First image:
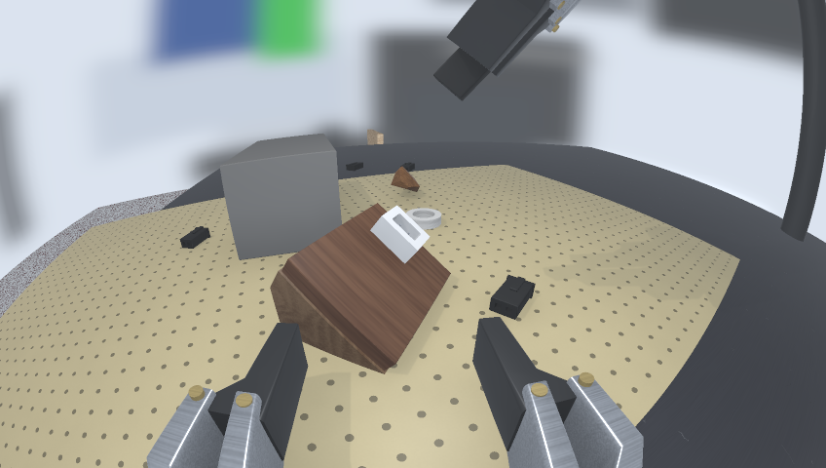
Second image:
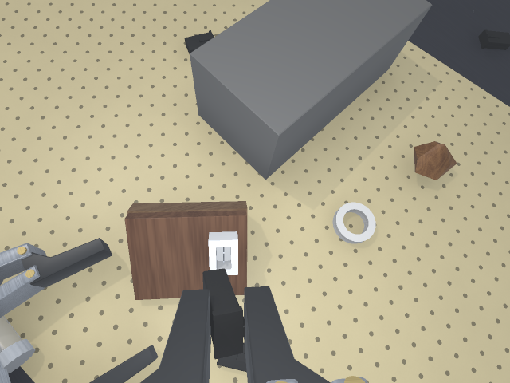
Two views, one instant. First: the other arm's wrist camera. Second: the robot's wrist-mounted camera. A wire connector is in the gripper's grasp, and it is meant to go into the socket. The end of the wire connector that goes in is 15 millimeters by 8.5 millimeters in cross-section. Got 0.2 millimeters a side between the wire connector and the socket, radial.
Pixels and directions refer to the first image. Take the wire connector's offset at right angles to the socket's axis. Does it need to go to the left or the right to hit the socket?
right
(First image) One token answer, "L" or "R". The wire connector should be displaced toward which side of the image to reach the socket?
R
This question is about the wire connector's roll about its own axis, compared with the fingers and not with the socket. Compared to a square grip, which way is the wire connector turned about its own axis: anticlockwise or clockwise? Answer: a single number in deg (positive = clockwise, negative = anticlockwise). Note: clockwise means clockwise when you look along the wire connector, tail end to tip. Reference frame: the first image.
0
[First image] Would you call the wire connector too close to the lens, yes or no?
No
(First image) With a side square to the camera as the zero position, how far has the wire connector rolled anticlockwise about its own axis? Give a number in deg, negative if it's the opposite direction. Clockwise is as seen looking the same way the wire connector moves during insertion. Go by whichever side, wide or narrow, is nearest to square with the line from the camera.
-15
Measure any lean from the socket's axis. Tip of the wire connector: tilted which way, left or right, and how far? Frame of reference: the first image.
3° to the left
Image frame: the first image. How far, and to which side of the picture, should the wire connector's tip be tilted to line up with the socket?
3° to the right
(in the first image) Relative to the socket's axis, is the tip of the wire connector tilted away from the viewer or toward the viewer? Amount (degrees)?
Toward, 11°
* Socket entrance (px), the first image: (406, 226)
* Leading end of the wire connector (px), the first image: (447, 88)
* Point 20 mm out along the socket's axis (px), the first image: (431, 199)
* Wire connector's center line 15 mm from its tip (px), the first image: (472, 62)
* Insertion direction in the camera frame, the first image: [-0.58, 0.62, 0.54]
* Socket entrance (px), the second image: (223, 258)
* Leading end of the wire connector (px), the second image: (214, 286)
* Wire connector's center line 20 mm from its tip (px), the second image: (225, 324)
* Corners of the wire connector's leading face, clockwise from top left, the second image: (202, 271), (225, 267), (226, 301), (203, 305)
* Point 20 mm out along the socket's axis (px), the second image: (223, 277)
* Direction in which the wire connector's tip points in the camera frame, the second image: [-0.28, -0.33, 0.90]
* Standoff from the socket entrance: 63.7 mm
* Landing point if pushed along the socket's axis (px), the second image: (217, 218)
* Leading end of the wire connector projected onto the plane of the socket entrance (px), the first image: (367, 193)
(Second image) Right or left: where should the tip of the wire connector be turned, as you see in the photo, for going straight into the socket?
right
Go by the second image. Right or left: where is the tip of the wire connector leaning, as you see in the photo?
left
